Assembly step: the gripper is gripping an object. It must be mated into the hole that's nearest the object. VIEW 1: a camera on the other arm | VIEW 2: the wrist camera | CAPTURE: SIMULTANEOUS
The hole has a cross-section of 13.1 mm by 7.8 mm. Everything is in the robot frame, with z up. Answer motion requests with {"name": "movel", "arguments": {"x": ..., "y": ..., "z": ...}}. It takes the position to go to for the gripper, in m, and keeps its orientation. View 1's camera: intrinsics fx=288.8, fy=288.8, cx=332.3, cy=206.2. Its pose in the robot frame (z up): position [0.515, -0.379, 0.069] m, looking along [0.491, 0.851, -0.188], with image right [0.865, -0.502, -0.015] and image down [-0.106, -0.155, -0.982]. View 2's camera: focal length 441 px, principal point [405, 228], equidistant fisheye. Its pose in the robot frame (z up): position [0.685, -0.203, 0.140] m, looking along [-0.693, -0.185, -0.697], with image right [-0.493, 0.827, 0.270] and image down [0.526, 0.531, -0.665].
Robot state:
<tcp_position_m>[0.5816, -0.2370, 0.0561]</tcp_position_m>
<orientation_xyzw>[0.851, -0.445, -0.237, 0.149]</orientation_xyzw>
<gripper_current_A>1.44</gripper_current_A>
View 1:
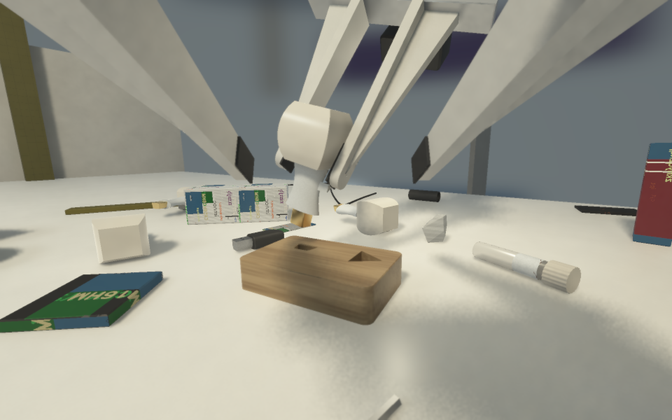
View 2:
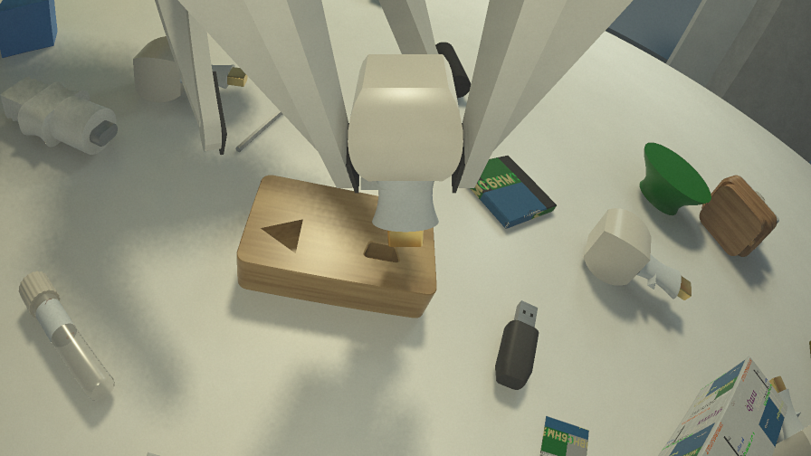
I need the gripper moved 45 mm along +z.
{"name": "movel", "arguments": {"x": 0.5816, "y": -0.2370, "z": 0.1011}}
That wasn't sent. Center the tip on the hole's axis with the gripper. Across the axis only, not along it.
{"name": "movel", "arguments": {"x": 0.5815, "y": -0.2438, "z": 0.0561}}
